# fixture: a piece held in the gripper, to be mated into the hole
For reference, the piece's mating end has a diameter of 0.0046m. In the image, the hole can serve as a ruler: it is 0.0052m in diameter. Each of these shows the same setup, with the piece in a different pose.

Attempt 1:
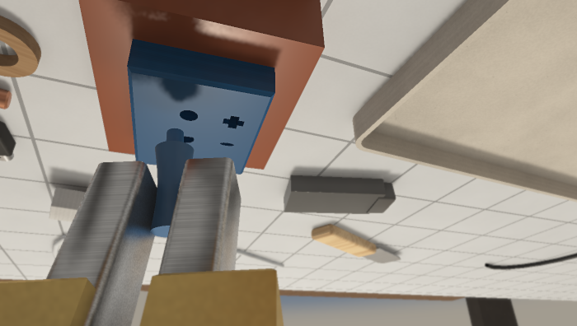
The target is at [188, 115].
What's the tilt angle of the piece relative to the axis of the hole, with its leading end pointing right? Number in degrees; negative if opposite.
-3.9
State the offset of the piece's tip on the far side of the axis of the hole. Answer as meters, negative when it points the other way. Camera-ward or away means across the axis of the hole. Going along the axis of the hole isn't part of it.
-0.002
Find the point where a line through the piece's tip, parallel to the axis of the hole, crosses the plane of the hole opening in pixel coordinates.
[178, 110]

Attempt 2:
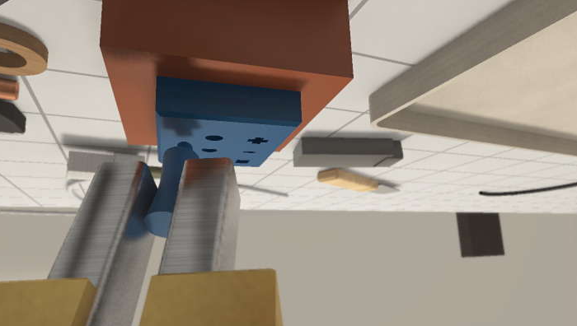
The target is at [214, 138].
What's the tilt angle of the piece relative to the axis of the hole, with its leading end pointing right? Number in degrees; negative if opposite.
+7.1
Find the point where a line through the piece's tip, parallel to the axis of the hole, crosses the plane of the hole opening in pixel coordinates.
[185, 138]

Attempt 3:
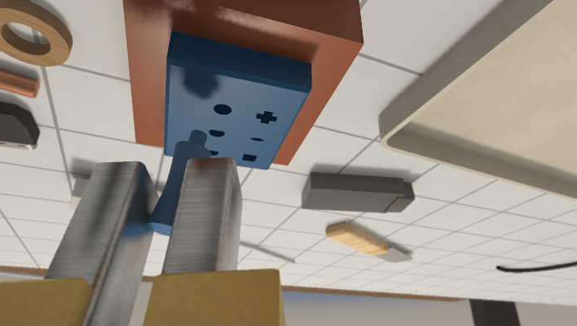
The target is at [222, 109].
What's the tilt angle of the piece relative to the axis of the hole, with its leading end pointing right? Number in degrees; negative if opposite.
+10.2
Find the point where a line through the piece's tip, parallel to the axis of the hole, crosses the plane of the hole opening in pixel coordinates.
[202, 109]

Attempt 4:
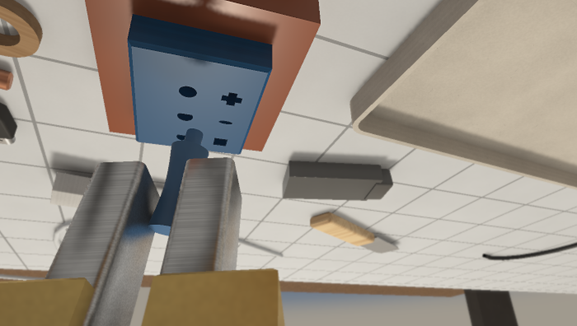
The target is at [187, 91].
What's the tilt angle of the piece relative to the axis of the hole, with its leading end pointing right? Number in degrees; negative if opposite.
+8.5
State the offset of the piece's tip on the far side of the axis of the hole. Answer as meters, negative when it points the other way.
-0.002
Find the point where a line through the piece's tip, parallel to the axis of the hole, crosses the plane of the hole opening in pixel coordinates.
[199, 88]

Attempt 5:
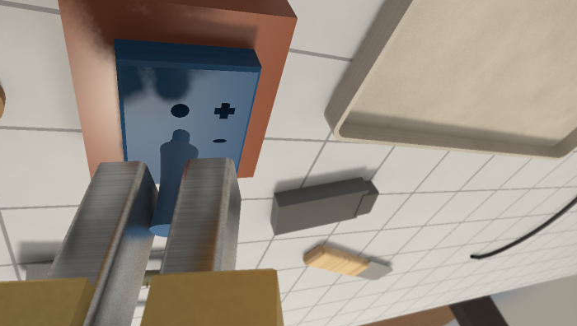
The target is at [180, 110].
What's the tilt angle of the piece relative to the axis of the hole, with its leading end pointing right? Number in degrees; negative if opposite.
+14.2
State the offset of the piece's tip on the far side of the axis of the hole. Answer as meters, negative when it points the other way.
+0.001
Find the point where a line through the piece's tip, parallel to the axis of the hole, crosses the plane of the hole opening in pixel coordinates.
[177, 113]

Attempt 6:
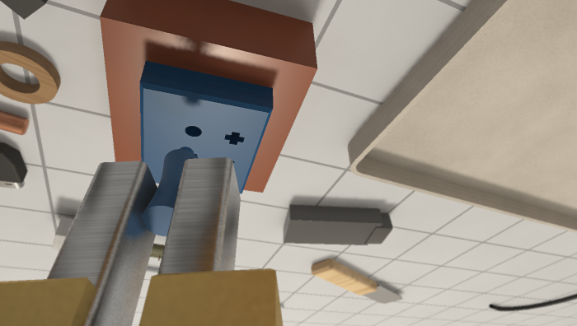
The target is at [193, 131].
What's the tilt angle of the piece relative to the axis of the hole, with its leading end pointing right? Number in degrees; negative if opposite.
+5.1
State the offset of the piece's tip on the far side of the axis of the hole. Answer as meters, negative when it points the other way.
-0.004
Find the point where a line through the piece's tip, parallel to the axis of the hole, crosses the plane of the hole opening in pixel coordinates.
[190, 123]

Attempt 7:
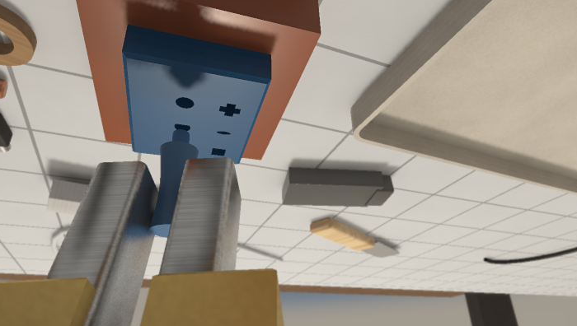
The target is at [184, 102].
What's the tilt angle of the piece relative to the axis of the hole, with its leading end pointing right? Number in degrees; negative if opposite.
0.0
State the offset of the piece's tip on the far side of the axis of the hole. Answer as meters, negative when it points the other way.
0.000
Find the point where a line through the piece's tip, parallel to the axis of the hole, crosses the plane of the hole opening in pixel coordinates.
[184, 102]

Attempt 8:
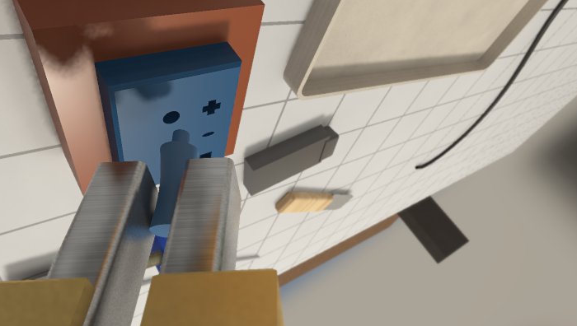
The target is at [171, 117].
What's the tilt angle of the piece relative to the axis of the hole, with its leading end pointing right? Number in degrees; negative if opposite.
+30.6
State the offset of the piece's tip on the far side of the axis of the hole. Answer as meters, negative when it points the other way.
-0.004
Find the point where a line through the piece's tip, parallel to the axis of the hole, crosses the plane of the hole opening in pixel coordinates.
[166, 110]
